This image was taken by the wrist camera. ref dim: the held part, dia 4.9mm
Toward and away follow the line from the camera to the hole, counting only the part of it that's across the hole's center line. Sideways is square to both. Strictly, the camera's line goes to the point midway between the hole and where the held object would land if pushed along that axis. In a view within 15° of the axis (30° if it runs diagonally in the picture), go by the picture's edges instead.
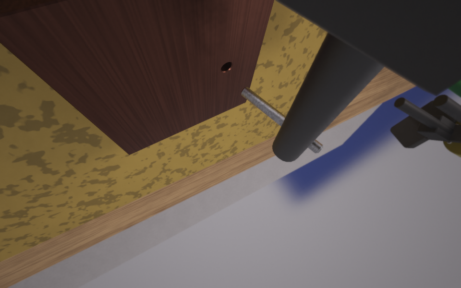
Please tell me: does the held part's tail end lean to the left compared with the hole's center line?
No
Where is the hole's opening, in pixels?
[226, 67]
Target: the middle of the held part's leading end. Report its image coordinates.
[243, 90]
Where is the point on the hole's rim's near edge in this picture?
[224, 64]
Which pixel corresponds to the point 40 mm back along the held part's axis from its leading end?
[310, 142]
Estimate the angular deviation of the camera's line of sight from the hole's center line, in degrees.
57°
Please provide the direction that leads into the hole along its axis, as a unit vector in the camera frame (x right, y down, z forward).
[-0.49, -0.83, 0.27]
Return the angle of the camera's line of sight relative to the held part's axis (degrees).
69°
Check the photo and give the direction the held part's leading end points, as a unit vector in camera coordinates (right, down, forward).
[-0.73, -0.64, 0.25]
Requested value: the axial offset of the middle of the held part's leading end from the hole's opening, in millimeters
15.5 mm
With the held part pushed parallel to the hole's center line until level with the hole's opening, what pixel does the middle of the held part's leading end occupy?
[227, 66]
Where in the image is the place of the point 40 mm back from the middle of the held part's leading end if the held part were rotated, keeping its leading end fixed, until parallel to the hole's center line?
[289, 159]
